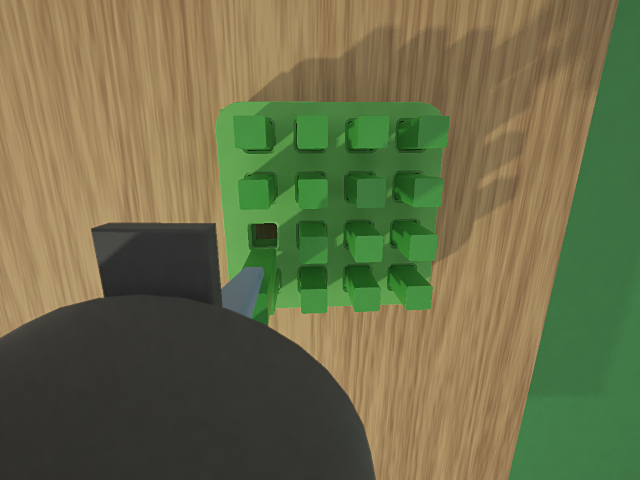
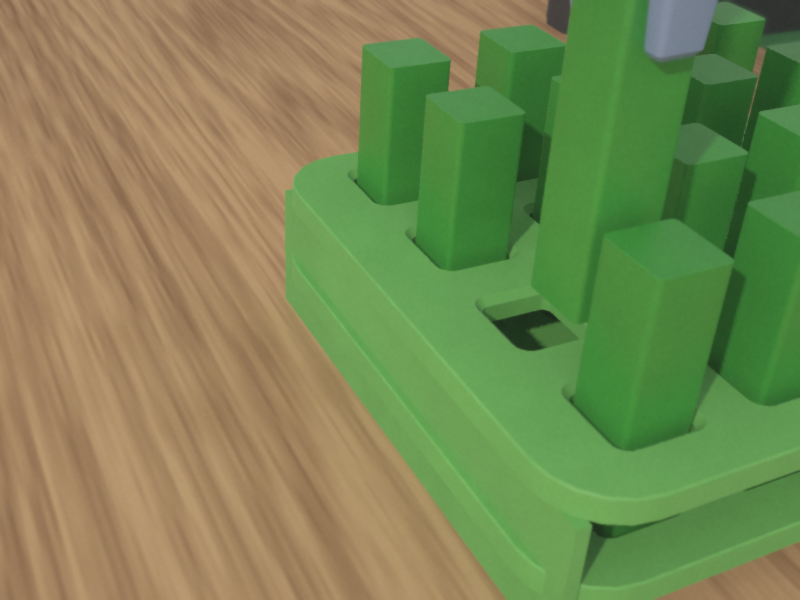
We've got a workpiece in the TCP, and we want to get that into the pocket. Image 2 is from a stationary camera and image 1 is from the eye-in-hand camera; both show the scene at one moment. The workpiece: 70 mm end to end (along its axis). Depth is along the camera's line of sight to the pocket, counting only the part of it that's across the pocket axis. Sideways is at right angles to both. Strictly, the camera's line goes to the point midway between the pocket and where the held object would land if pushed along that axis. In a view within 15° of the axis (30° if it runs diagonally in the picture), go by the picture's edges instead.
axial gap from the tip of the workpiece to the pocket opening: 11.8 mm

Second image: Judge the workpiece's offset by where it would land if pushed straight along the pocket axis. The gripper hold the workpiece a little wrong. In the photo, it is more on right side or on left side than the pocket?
Right side
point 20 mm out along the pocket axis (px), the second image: [551, 228]
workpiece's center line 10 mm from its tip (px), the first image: [262, 265]
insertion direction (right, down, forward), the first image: [-0.06, -0.26, 0.96]
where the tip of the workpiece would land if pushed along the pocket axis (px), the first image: [266, 255]
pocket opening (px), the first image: [263, 236]

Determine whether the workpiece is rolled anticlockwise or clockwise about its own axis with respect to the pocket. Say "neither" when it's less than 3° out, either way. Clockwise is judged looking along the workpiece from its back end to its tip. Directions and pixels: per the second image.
neither
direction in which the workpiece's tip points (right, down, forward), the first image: [-0.08, -0.23, 0.97]
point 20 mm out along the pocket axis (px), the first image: [260, 245]

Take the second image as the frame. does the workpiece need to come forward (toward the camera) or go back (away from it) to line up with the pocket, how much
back, 9.4 mm
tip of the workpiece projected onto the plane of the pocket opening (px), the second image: [576, 348]
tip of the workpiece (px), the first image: [263, 260]
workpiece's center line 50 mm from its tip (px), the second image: [632, 32]
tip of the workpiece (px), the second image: [586, 296]
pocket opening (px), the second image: [538, 315]
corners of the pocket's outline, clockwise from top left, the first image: [249, 224], [276, 223], [277, 248], [251, 249]

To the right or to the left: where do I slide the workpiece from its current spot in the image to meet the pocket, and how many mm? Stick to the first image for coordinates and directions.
To the left, 5.6 mm

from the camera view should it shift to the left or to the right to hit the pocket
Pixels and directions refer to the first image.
to the left
